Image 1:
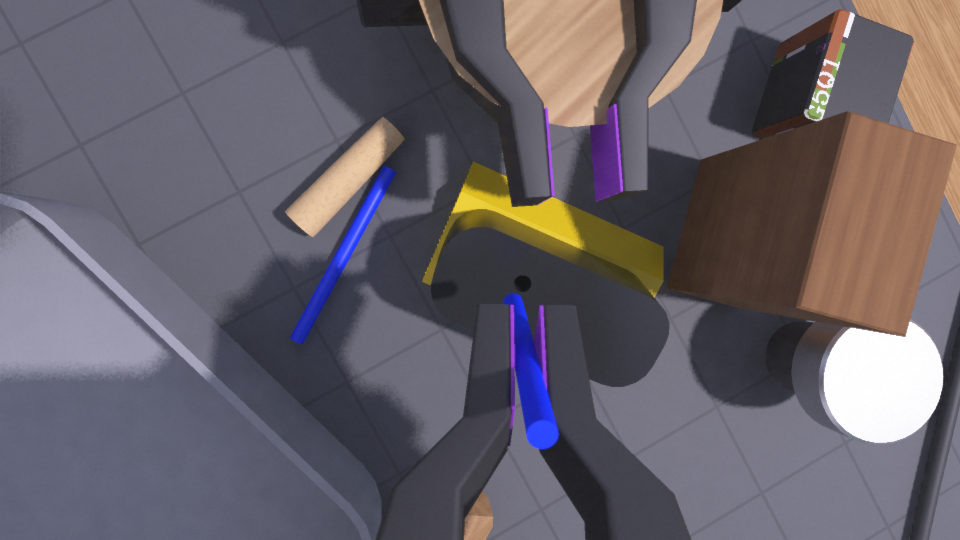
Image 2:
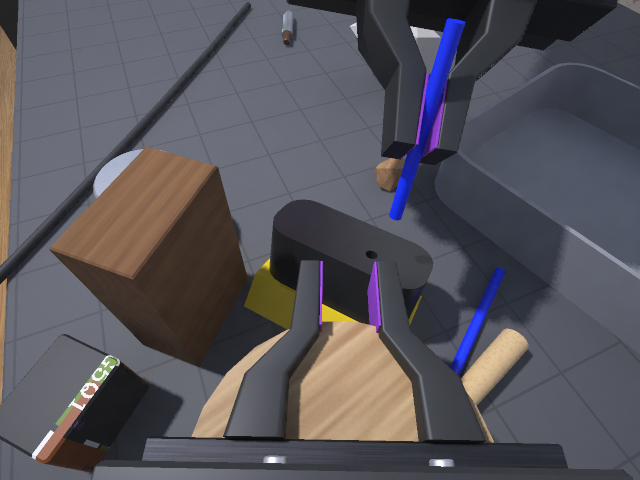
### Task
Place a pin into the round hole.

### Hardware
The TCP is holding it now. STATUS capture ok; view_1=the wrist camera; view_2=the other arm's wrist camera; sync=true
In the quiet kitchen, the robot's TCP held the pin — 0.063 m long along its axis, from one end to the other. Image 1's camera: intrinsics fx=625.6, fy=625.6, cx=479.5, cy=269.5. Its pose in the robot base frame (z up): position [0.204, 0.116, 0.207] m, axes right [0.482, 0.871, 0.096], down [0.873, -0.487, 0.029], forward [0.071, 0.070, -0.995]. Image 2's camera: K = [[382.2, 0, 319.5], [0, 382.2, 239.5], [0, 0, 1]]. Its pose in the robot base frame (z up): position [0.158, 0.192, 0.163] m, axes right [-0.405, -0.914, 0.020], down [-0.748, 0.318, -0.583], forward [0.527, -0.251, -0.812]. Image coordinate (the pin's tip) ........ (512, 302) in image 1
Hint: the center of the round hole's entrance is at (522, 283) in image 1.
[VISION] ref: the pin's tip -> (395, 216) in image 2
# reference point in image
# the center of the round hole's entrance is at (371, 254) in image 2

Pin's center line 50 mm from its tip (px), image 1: (533, 395)
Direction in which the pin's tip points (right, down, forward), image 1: [-0.02, -0.26, 0.97]
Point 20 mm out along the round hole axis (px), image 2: (384, 215)
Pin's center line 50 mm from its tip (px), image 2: (439, 73)
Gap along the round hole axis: 2.15 cm
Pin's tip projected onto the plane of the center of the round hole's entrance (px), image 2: (380, 259)
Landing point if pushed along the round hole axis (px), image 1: (509, 277)
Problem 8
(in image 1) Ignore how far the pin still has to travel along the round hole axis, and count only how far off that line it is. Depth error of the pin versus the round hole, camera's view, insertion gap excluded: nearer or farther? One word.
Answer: nearer
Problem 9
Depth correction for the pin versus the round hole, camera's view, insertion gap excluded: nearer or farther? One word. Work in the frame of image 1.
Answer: farther
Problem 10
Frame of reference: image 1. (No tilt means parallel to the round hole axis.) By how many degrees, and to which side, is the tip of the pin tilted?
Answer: 2° to the left
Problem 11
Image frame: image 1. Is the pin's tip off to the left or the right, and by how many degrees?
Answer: The left, 2°
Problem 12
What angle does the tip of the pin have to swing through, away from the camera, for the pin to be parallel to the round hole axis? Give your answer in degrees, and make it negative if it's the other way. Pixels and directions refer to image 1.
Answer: 0
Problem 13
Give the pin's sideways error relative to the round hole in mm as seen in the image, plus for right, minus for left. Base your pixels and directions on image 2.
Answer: +3.9 mm
